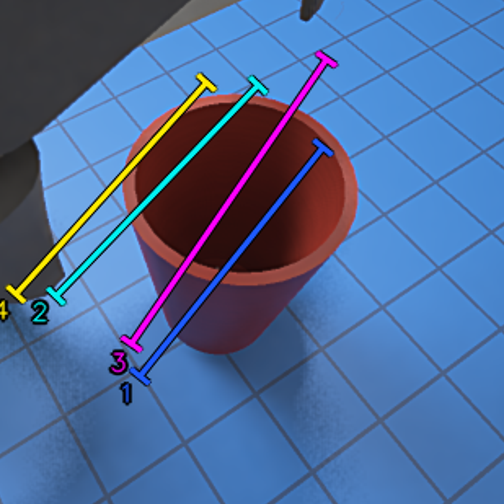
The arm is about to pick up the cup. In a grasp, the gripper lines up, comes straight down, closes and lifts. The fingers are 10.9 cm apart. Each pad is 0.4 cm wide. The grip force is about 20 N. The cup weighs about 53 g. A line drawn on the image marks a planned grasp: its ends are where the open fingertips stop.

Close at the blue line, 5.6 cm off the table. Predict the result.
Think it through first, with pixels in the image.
Open fingertips: (139, 376) and (322, 147)
Way in: clear.
The fingers overlap it by 3.3 cm from their tips.
Width at the pads: 6.5 cm
Once gripped, the pads press on it about 10° from head-on.
Weight: about 53 g
Center of mass: (224, 256), 0.6 cm horizontally from the middle of where it's gripped
The pads can hold that.
Answer: It's held firmly, and lifts cleanly.
